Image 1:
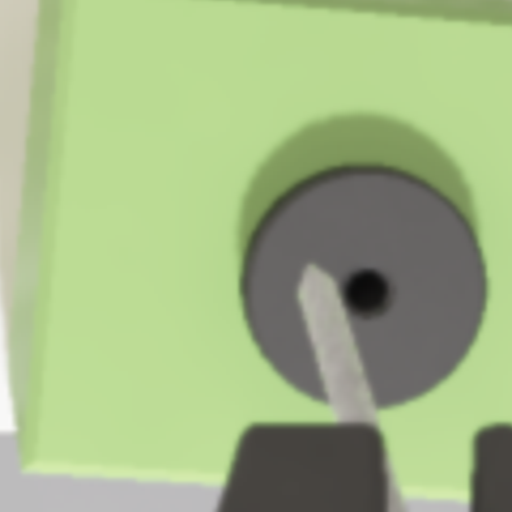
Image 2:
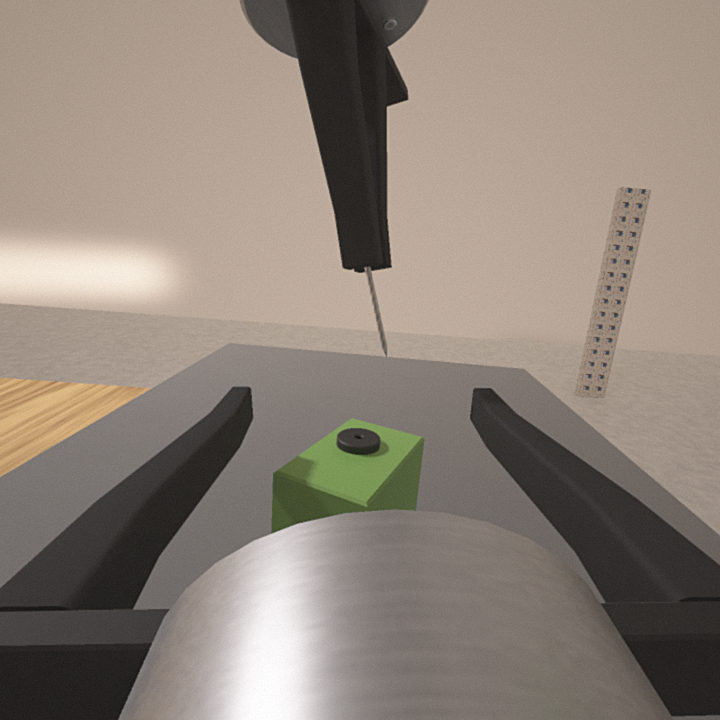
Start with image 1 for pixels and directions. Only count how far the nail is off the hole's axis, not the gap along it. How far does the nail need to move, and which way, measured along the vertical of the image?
5.6 mm toward the bottom

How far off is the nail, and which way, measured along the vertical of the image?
5.6 mm toward the top

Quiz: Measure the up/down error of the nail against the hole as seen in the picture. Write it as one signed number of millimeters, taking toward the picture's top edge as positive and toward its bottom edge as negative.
+5.6 mm

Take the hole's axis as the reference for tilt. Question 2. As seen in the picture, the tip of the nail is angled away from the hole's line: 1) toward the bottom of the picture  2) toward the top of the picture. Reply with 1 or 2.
2

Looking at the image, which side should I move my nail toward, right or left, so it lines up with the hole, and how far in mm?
Right, 7.5 mm
